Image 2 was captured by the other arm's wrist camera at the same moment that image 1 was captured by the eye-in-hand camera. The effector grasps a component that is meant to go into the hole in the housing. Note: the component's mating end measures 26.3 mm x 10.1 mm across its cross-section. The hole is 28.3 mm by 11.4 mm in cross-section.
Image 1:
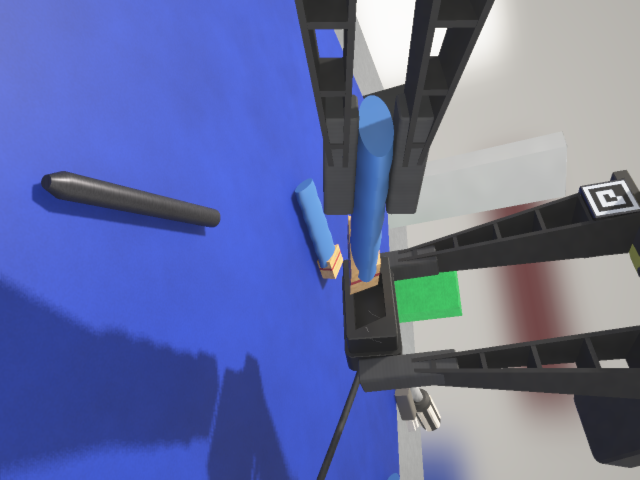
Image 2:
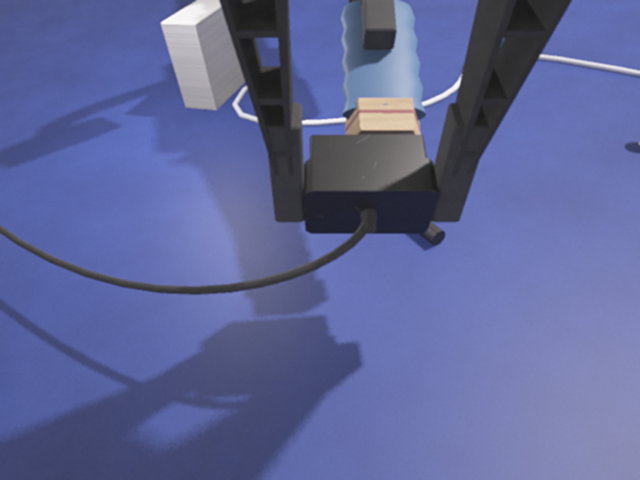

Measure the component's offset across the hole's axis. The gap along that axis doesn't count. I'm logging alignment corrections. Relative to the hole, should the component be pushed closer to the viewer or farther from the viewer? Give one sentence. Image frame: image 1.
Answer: It should be pushed closer to the viewer.
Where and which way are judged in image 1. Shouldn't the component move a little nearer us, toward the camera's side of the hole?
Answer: Yes
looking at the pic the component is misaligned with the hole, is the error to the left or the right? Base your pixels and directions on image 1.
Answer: to the left
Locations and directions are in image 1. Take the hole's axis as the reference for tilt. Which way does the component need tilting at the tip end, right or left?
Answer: Right
